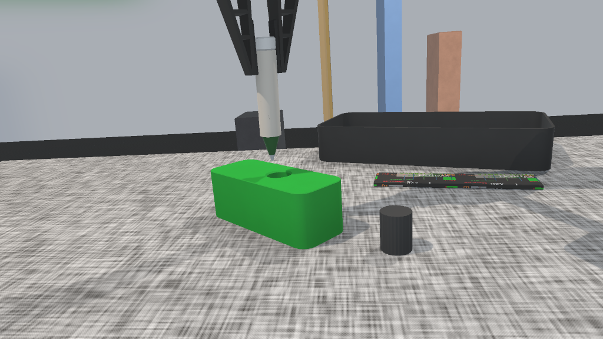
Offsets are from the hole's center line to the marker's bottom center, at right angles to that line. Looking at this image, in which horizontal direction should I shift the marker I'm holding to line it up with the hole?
To the right.
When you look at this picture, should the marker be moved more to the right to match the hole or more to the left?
right
